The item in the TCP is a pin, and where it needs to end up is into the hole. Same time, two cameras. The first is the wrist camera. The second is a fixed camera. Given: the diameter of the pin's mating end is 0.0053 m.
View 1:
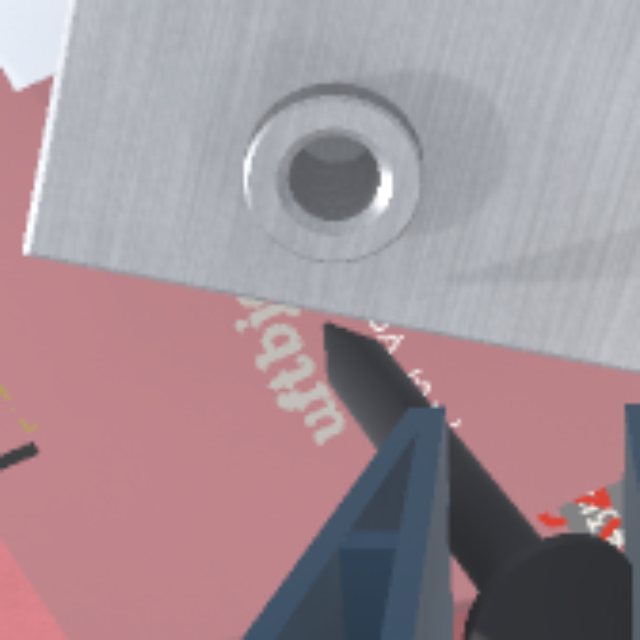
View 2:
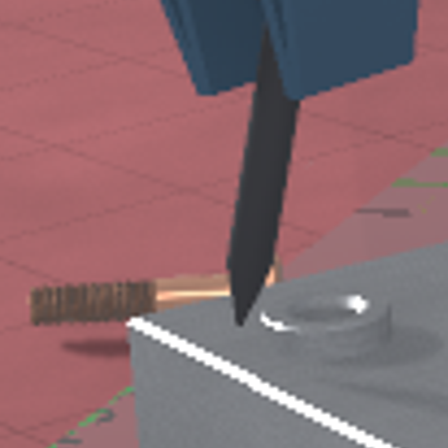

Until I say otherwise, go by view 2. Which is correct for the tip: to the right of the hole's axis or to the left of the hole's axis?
Left

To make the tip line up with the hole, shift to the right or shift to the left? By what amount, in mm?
10 mm right

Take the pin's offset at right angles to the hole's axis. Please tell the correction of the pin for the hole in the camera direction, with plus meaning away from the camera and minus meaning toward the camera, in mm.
+8 mm

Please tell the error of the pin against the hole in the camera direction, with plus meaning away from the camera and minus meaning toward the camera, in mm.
-8 mm

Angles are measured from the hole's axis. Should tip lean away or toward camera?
toward

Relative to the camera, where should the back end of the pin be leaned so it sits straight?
Away from the camera
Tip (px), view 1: (327, 326)
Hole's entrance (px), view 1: (334, 182)
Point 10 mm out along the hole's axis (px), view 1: (333, 228)
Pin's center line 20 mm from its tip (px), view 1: (411, 436)
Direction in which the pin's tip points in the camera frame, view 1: [-0.43, -0.32, 0.84]
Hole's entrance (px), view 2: (325, 308)
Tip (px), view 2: (239, 324)
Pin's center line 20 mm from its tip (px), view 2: (264, 172)
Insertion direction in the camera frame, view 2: [0.08, 0.97, 0.21]
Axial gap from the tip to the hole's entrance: 1 mm
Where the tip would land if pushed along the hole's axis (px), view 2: (240, 336)
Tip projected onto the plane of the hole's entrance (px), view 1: (327, 319)
